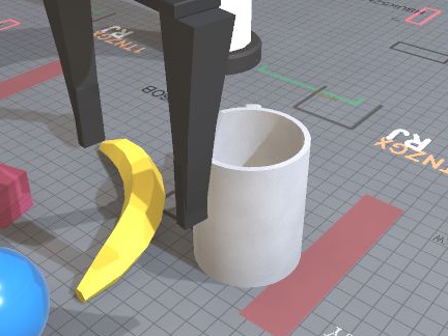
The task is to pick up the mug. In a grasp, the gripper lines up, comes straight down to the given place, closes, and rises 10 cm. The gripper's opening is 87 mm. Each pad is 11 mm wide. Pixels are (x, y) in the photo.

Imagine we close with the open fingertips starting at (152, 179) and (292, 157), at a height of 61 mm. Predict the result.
A finger hits the mug on the way in.
